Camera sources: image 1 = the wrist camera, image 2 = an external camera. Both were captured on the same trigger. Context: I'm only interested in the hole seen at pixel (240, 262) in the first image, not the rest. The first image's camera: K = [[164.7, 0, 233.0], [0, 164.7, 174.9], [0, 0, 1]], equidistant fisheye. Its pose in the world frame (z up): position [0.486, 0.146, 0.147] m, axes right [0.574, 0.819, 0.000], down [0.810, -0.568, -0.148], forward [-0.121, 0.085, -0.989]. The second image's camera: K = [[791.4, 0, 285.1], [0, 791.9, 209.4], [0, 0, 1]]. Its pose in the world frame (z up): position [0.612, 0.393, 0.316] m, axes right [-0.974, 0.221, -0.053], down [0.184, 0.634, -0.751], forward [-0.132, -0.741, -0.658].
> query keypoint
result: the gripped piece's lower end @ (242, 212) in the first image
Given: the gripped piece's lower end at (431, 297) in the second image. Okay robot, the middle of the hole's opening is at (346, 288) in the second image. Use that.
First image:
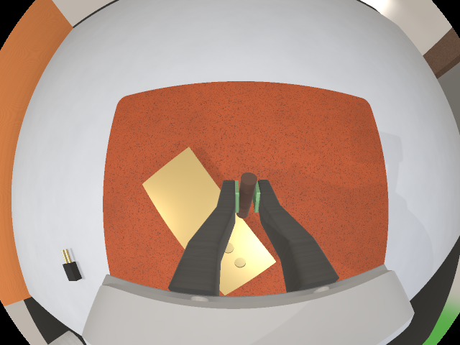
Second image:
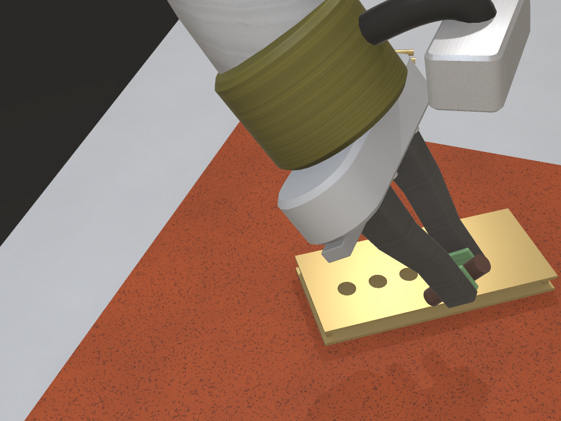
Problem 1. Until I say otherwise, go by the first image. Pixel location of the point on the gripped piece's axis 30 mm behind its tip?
(247, 188)
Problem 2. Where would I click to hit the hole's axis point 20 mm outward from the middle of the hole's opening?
(241, 272)
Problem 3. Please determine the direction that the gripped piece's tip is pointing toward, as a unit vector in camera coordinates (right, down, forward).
[-0.05, 0.67, 0.74]
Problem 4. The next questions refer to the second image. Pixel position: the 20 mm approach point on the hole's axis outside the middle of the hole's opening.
(346, 261)
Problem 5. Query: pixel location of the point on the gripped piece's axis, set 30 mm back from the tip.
(469, 272)
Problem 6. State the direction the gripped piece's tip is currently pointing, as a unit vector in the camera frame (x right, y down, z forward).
[-0.45, 0.47, 0.76]
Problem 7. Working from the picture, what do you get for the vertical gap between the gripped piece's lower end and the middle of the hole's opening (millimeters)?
10.6 mm
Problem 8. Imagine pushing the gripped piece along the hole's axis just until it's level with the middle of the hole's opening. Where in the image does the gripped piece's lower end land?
(429, 311)
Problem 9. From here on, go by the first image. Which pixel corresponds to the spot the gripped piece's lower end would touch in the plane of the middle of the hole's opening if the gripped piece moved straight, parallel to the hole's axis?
(241, 211)
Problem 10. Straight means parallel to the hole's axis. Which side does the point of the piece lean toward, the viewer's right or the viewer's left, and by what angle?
The viewer's left, 3°
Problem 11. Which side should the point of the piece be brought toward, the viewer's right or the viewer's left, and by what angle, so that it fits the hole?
The viewer's right, 3°
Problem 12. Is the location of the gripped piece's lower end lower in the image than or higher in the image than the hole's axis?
Higher
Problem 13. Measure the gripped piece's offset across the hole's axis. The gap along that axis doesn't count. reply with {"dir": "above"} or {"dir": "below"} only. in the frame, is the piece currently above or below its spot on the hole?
{"dir": "above"}
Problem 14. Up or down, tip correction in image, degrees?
Up 34°
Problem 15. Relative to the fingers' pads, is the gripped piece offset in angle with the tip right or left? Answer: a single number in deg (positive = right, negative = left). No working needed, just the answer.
-3
